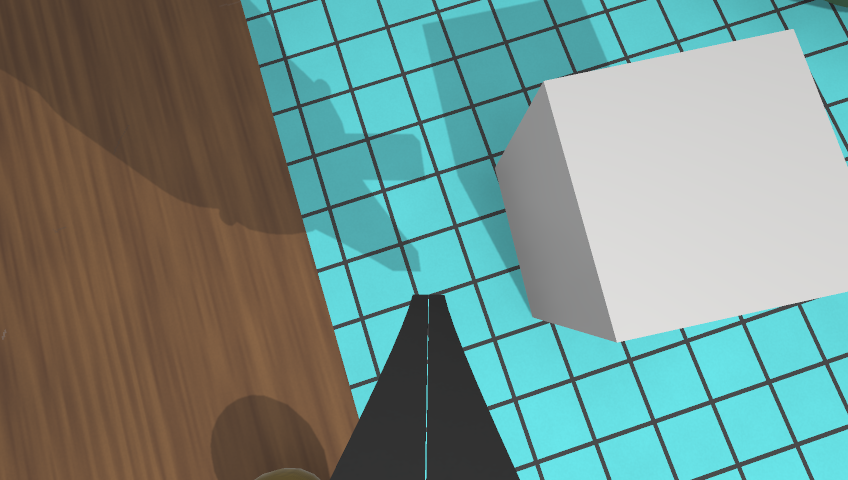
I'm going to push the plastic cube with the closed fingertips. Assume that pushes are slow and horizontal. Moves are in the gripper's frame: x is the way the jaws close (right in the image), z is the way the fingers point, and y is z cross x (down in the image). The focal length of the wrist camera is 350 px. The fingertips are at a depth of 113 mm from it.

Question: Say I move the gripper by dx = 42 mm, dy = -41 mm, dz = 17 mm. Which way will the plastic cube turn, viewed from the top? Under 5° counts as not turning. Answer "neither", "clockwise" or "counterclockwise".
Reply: clockwise

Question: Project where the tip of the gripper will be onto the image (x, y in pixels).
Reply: [554, 169]

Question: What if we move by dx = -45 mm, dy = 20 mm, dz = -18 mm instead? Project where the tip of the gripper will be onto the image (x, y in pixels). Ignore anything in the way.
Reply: [271, 386]

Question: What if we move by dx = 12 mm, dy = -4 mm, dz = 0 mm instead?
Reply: [467, 290]

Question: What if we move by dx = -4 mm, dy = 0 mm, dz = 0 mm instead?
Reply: [414, 300]

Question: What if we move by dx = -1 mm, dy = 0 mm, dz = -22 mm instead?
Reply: [425, 337]
